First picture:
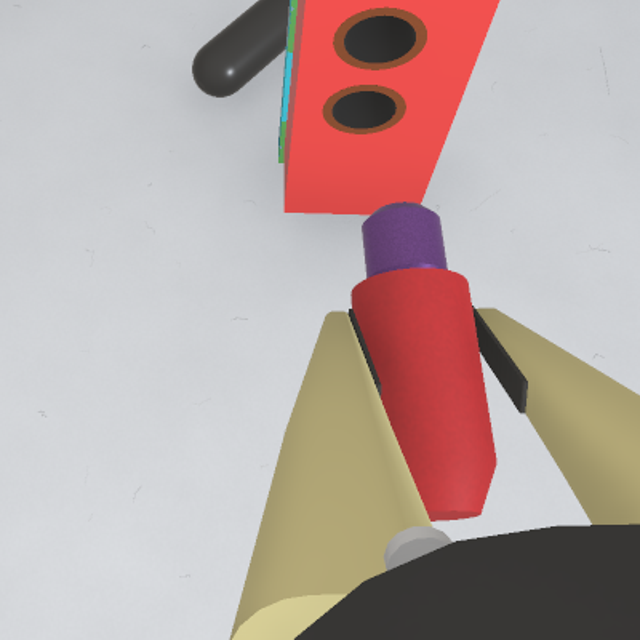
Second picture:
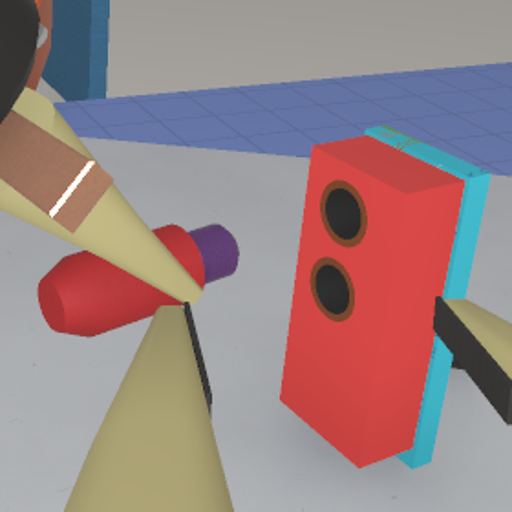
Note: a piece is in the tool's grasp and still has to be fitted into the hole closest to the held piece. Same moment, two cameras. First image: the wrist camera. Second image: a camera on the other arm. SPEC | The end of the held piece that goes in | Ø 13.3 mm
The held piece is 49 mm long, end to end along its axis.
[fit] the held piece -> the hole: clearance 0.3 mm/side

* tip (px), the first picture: (399, 214)
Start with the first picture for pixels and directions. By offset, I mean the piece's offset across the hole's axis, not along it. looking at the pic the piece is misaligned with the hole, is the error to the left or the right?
to the right
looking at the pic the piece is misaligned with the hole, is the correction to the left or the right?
to the left
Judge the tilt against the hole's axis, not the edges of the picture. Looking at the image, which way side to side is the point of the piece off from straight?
Left
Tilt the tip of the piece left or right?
Right
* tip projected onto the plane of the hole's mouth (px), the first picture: (387, 43)
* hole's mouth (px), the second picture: (343, 213)
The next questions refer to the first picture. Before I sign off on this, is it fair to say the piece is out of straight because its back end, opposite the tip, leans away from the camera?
Yes
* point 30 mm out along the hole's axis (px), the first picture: (388, 171)
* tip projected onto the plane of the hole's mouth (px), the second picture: (346, 219)
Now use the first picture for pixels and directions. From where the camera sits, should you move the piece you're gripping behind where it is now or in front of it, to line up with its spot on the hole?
In front
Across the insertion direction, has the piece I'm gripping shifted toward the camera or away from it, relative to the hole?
It has shifted away from the camera.
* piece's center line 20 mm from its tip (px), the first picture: (413, 325)
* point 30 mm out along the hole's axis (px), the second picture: (250, 235)
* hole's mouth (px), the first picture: (379, 40)
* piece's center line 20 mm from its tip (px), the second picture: (159, 269)
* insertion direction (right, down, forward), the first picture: [0.04, -0.87, 0.49]
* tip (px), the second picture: (227, 247)
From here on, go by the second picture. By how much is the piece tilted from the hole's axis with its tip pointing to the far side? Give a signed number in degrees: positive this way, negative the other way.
1
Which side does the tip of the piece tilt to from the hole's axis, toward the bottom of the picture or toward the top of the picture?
up
